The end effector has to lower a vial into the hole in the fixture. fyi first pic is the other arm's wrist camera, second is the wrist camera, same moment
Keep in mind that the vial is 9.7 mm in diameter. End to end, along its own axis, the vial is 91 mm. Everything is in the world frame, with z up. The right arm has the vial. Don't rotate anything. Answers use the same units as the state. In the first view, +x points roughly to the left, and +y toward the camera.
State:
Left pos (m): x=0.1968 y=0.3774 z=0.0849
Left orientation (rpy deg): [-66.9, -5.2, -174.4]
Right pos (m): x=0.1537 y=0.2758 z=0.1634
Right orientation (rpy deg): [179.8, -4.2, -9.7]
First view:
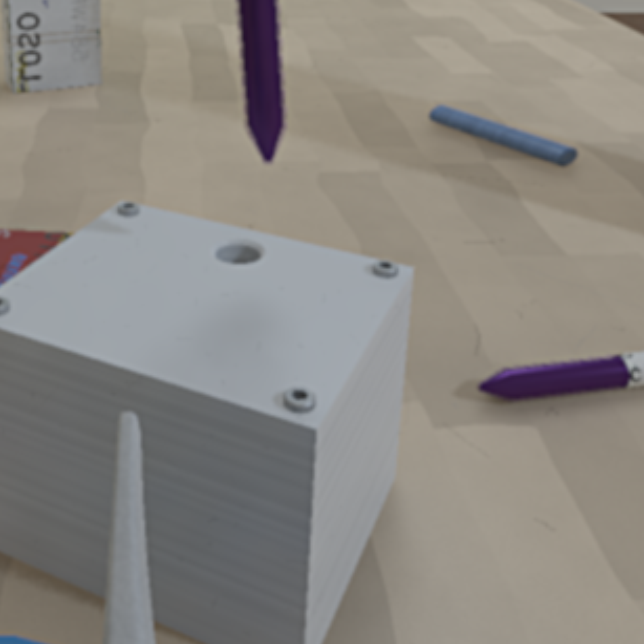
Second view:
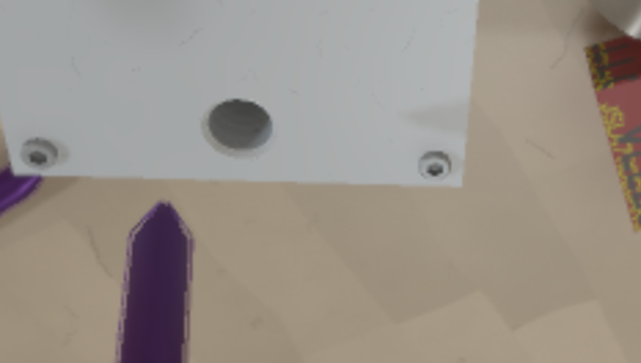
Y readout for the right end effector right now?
0.2758
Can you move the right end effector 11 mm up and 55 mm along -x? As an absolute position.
x=0.0987 y=0.2758 z=0.1744
